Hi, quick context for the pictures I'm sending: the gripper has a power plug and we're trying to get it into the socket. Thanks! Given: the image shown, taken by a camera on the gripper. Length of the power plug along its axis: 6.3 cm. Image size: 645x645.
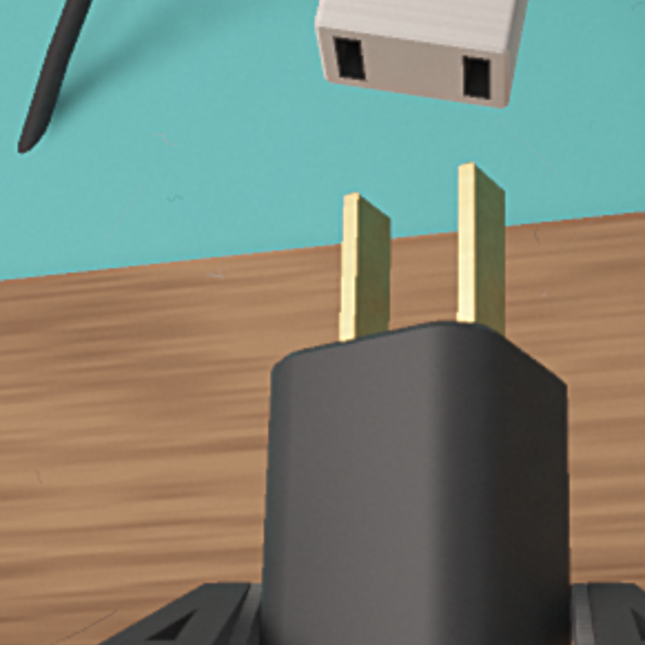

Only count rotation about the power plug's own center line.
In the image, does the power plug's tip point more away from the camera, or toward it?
Away
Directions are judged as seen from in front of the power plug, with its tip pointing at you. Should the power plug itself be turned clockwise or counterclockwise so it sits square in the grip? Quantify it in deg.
28° counterclockwise
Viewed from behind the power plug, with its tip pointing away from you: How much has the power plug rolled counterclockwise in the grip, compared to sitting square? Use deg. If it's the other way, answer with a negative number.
28
